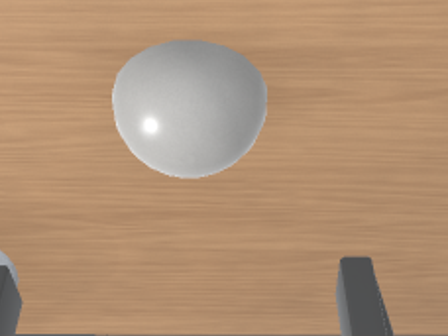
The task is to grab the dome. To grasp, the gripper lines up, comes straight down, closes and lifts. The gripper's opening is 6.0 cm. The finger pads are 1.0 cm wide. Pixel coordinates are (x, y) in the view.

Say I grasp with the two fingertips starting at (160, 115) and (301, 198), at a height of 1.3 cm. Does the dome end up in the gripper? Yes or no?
No
